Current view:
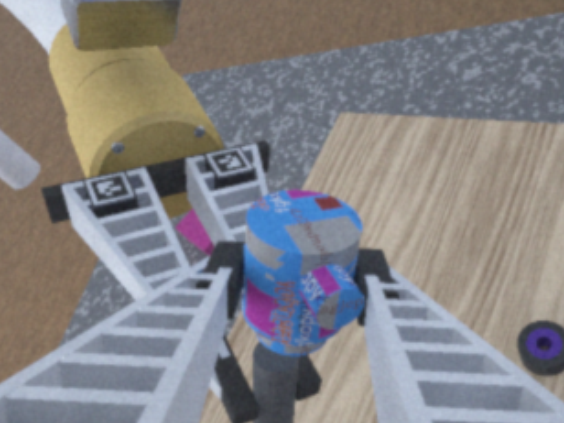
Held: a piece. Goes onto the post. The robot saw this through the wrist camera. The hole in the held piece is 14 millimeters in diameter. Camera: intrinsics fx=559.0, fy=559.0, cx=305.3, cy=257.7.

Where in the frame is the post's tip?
[276, 353]

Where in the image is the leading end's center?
[292, 328]

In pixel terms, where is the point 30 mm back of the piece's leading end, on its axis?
[302, 240]

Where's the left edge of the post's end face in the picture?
[253, 352]

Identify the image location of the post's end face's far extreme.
[277, 336]

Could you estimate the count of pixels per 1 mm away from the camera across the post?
2.6

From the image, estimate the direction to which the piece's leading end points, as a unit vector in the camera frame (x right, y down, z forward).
[-0.10, 0.79, 0.60]

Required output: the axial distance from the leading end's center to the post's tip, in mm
15 mm

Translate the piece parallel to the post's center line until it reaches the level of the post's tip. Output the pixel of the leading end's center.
[290, 363]

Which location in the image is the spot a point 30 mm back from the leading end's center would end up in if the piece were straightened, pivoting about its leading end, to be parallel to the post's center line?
[297, 245]

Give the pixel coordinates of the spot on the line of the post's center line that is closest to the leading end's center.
[277, 319]

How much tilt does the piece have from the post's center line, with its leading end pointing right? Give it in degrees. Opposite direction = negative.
-2

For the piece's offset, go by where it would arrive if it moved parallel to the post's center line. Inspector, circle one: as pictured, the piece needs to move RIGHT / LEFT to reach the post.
Left

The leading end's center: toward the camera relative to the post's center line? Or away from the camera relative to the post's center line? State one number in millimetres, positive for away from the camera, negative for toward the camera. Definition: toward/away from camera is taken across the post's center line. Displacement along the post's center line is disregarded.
-3

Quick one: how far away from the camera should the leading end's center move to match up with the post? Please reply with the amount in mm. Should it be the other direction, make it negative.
3
